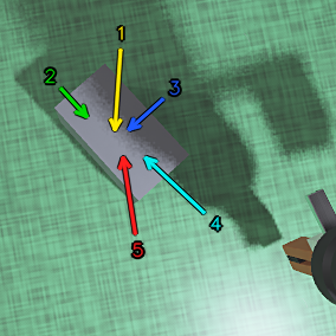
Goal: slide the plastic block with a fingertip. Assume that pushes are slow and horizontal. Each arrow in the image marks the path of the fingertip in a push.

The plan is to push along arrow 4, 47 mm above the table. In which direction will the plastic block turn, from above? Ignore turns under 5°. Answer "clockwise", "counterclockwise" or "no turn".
no turn
